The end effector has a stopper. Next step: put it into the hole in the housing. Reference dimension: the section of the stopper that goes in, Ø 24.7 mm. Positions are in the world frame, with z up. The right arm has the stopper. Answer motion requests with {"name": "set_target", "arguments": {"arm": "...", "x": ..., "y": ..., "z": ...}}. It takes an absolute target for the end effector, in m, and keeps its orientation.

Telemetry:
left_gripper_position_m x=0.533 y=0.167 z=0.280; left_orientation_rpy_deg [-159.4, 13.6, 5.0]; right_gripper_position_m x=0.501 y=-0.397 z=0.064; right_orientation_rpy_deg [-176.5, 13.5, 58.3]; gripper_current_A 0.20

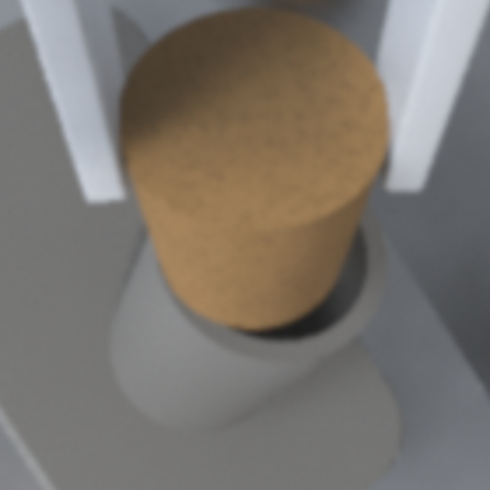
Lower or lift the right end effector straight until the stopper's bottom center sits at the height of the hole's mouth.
{"name": "set_target", "arguments": {"arm": "right", "x": 0.501, "y": -0.397, "z": 0.060}}
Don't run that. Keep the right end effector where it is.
{"name": "set_target", "arguments": {"arm": "right", "x": 0.501, "y": -0.397, "z": 0.064}}
